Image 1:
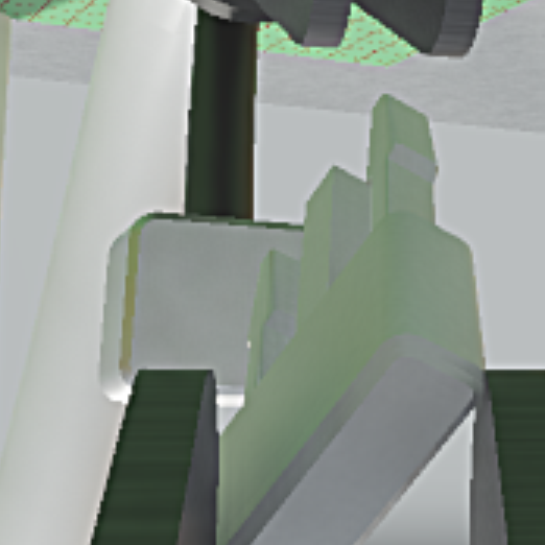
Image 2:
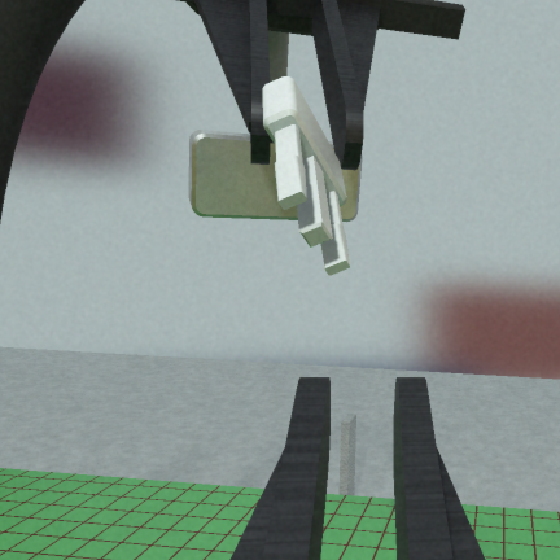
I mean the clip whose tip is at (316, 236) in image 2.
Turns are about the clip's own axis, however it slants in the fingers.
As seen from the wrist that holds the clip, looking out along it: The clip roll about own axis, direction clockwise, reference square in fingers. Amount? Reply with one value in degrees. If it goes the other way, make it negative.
31

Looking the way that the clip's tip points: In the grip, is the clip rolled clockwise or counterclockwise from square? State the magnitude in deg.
31° clockwise
